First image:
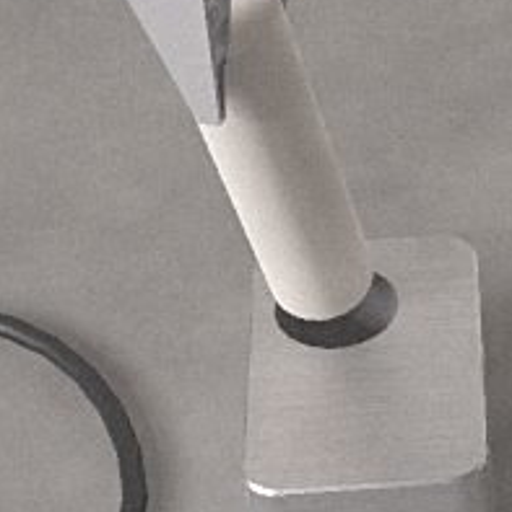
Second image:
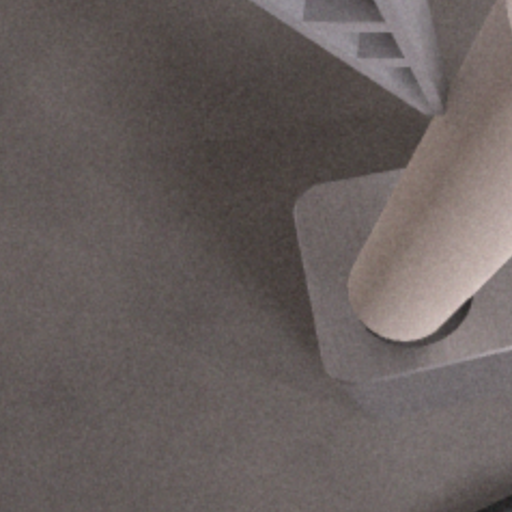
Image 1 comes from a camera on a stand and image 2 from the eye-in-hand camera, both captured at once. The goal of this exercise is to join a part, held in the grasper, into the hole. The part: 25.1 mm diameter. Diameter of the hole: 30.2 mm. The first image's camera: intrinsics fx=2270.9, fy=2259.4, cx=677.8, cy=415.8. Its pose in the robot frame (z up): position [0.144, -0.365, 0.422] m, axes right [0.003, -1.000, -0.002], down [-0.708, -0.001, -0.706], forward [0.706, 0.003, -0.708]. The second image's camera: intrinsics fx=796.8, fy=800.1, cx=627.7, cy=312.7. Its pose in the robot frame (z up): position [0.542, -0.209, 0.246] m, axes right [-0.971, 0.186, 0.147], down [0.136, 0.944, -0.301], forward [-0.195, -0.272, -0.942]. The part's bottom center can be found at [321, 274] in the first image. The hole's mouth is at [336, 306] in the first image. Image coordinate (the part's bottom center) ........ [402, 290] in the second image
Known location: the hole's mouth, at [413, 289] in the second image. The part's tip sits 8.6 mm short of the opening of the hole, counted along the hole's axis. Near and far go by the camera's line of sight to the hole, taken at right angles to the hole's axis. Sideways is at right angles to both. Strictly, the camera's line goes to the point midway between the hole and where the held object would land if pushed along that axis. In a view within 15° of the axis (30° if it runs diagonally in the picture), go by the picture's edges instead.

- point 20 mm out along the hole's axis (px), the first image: [327, 244]
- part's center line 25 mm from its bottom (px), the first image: [300, 222]
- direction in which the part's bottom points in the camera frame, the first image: [0.05, 0.43, 0.90]
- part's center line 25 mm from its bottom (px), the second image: [428, 254]
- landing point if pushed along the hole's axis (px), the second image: [406, 301]
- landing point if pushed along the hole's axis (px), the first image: [325, 300]
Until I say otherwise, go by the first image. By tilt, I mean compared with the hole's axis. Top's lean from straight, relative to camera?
18.4° toward the camera.
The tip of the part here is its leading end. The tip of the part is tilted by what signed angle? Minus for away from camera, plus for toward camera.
-18.4°
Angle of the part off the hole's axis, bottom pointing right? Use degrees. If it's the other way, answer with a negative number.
+6.6
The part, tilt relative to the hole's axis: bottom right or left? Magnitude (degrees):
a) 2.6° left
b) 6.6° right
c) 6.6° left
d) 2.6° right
b
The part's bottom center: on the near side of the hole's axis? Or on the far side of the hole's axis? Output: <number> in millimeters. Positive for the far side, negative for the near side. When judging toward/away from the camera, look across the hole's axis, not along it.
+3
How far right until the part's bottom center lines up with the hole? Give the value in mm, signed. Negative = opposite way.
+2
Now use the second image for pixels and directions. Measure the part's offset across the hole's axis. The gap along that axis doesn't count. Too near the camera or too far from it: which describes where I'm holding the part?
Too near the camera.
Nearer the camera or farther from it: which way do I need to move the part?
Farther from it.
